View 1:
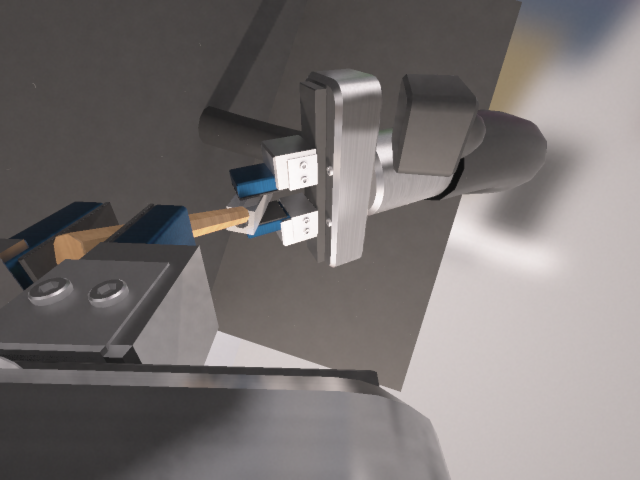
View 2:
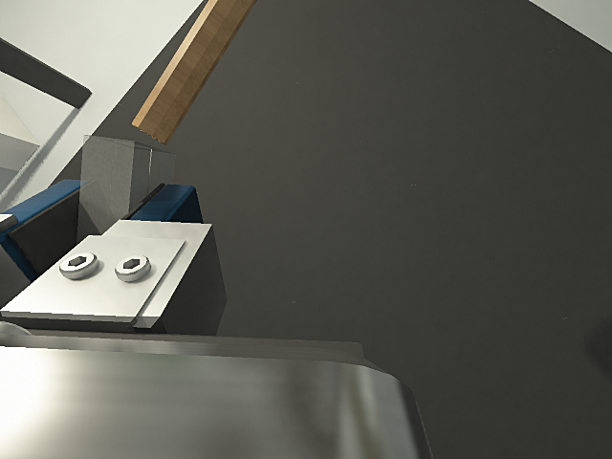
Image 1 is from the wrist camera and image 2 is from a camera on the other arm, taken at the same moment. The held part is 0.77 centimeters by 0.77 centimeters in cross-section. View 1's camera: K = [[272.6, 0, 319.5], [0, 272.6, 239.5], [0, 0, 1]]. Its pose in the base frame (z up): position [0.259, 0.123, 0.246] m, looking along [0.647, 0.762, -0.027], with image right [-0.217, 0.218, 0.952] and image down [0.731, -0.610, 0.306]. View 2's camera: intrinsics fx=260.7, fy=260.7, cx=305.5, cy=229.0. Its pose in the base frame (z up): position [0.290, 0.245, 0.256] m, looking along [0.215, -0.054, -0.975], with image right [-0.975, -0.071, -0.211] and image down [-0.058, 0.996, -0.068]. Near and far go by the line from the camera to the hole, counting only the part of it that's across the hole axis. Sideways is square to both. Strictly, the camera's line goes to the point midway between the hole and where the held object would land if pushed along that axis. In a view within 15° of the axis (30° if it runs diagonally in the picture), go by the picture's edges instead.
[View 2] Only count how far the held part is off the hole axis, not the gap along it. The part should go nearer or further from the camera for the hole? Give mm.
Further, 5 mm.

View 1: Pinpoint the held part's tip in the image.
(241, 214)

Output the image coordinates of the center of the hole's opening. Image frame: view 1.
(240, 221)

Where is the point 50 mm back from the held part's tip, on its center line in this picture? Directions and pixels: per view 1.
(168, 231)

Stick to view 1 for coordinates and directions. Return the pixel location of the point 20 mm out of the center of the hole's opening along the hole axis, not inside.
(226, 244)

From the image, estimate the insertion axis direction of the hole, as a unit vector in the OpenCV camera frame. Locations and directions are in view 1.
[0.06, -0.56, 0.83]

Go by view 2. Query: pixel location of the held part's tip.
(149, 135)

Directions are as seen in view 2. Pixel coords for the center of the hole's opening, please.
(133, 145)

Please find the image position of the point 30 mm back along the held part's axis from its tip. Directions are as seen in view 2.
(214, 32)

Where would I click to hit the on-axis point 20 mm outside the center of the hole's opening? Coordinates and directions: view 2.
(140, 62)

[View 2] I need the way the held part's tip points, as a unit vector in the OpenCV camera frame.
[-0.52, 0.85, -0.01]

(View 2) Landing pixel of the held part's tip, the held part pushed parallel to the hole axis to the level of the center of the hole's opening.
(148, 146)

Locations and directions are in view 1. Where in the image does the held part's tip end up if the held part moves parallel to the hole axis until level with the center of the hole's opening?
(243, 212)
